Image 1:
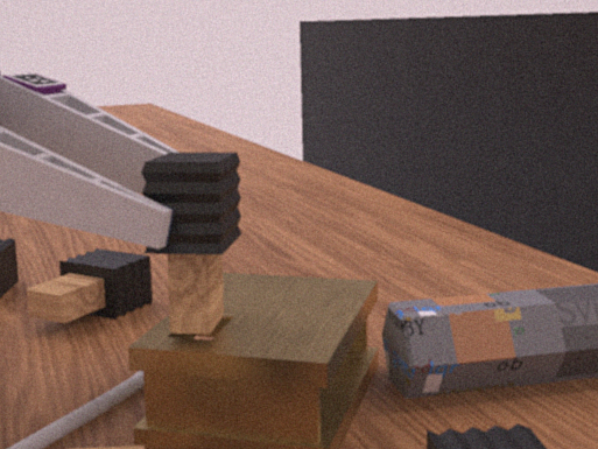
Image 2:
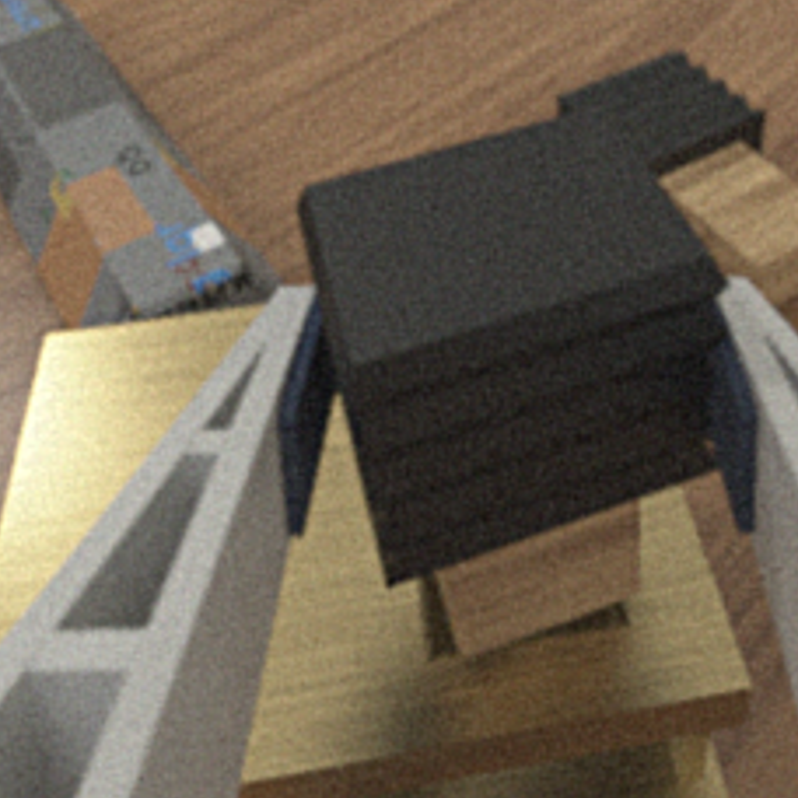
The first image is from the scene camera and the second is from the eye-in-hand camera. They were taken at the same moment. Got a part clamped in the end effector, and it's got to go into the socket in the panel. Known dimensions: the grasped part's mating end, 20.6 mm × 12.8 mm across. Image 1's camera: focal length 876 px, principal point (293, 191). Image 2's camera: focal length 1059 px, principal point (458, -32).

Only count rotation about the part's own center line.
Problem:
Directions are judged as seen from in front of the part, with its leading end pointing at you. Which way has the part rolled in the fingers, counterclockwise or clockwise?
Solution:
clockwise
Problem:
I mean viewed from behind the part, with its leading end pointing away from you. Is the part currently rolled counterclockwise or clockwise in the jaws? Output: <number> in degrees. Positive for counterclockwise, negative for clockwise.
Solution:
18
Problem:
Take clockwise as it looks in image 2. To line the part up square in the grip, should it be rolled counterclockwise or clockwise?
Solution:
clockwise
